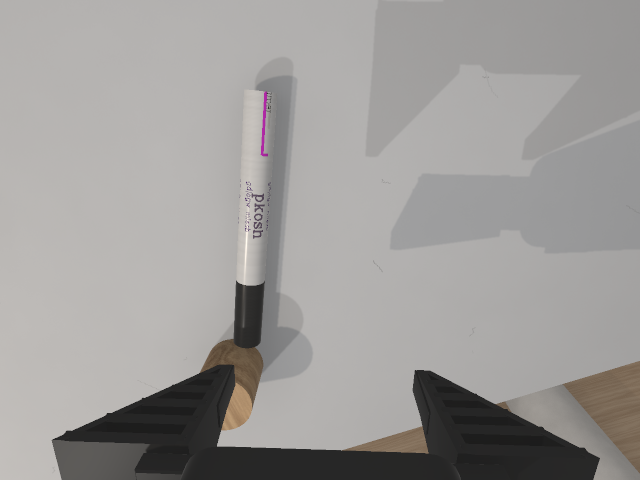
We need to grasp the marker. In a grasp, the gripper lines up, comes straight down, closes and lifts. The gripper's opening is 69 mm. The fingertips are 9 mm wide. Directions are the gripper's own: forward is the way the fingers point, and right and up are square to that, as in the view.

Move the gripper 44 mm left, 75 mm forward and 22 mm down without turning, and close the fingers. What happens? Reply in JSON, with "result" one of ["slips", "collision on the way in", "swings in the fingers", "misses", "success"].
{"result": "success"}

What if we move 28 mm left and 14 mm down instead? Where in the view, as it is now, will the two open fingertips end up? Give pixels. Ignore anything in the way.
(166, 401) and (338, 406)

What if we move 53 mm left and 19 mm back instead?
(67, 406) and (268, 413)
